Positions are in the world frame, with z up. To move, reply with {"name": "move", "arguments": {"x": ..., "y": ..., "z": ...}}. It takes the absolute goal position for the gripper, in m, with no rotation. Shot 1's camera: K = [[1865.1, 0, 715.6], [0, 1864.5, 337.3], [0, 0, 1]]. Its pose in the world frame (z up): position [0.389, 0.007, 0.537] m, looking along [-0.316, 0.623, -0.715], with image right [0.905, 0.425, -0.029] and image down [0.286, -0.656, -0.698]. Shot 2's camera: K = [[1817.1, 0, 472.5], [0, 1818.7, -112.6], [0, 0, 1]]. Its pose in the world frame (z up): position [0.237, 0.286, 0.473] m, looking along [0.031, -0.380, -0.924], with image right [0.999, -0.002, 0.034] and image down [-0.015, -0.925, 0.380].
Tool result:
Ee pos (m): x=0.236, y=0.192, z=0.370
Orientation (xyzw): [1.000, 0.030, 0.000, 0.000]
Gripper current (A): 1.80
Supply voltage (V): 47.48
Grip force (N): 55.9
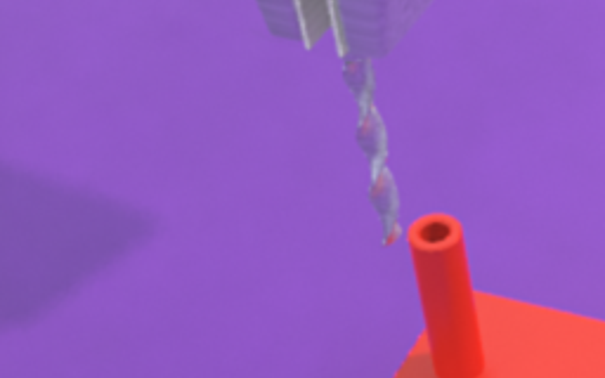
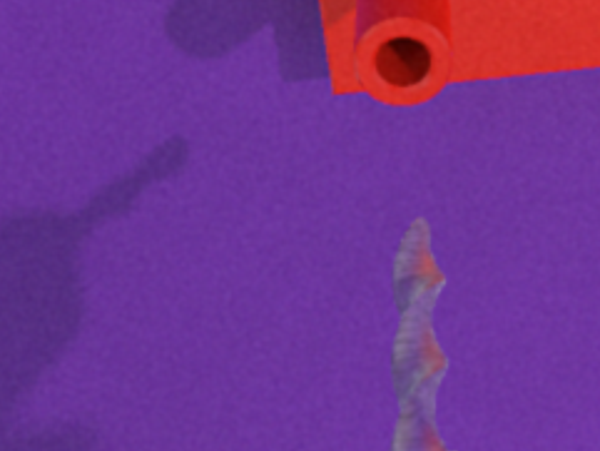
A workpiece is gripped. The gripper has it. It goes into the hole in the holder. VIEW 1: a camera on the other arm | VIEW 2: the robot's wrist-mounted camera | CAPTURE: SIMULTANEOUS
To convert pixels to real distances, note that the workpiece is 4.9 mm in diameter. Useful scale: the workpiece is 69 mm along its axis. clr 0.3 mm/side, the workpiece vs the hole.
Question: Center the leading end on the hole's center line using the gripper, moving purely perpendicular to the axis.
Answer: {"name": "move", "arguments": {"x": 0.235, "y": 0.205, "z": 0.370}}
